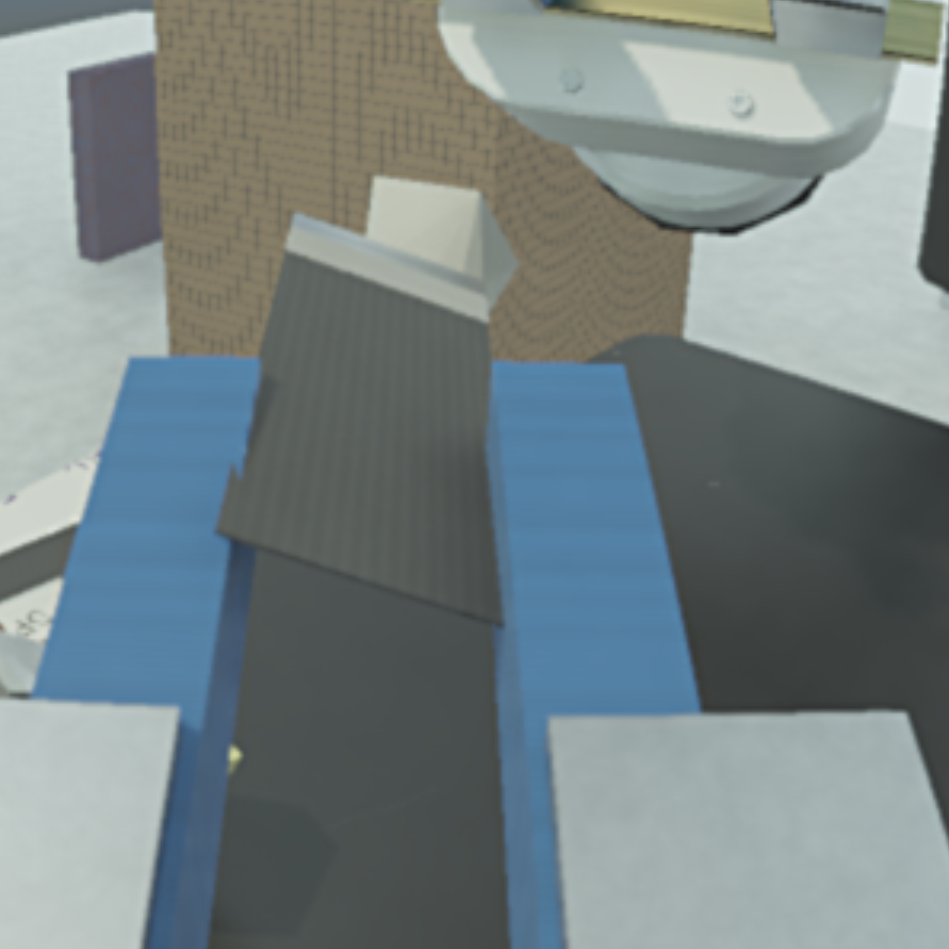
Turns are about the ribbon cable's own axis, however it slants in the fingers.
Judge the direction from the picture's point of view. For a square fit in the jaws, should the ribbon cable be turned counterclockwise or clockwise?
Counterclockwise
